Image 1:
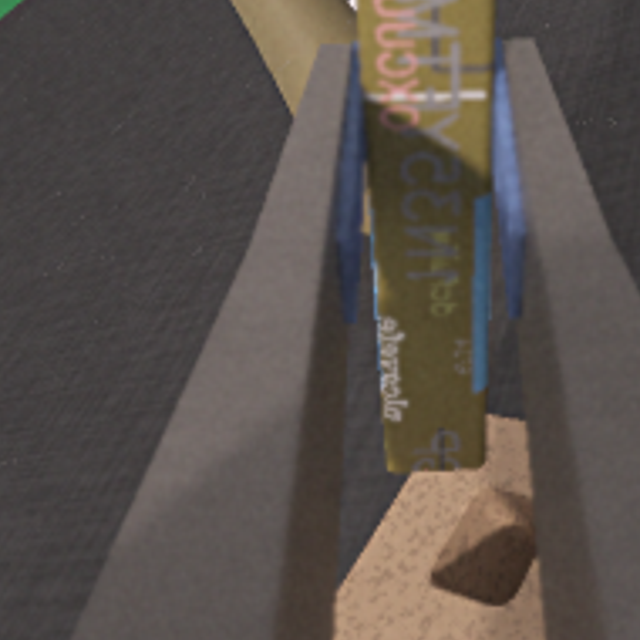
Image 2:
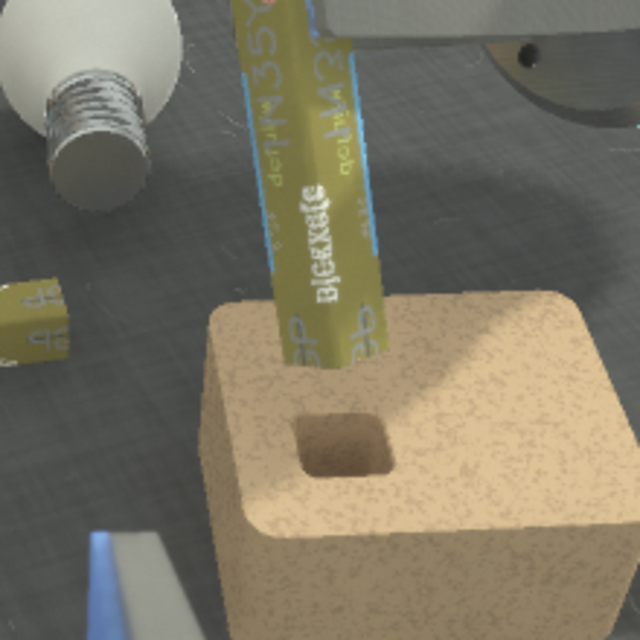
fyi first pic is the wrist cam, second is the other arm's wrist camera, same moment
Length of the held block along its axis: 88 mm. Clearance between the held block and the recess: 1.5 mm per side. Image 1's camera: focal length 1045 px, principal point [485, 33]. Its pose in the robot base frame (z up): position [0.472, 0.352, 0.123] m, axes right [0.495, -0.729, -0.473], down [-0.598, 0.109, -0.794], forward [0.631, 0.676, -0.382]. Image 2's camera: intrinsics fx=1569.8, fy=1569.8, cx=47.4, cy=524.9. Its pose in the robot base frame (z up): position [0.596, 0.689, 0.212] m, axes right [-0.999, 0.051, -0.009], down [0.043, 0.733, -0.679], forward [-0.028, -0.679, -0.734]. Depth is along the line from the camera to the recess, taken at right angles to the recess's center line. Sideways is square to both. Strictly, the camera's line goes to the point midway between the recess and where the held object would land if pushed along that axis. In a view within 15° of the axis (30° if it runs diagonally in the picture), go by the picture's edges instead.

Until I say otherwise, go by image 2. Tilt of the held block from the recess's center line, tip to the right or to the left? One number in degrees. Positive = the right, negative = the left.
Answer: 17
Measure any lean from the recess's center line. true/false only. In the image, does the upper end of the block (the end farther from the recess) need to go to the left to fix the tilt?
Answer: false
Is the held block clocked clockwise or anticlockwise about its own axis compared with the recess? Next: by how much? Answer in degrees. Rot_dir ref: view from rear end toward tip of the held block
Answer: anticlockwise, 36°
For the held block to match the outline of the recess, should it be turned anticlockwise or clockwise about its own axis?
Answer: clockwise
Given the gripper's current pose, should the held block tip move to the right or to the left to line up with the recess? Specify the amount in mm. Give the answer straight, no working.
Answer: right, 3.9 mm
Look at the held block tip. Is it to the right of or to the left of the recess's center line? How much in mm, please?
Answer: left, 3.9 mm
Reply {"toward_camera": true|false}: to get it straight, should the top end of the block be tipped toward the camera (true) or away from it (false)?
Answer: {"toward_camera": true}
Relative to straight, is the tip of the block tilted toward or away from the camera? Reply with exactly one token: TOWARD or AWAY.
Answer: TOWARD
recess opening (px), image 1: [491, 541]
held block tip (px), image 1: [435, 427]
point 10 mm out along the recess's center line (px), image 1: [460, 501]
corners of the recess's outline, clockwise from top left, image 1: [478, 482], [560, 502], [506, 609], [422, 580]
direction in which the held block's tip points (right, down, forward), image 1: [-0.01, 0.83, 0.55]
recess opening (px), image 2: [342, 442]
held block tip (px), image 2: [336, 355]
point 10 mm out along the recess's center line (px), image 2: [349, 405]
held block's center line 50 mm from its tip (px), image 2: [299, 81]
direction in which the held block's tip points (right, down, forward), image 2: [0.19, 0.93, 0.32]
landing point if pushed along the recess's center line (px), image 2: [321, 442]
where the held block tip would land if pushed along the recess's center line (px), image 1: [504, 519]
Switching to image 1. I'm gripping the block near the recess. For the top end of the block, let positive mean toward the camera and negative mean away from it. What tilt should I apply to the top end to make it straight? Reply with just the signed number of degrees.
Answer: -22
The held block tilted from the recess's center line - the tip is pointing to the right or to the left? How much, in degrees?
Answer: left, 20°
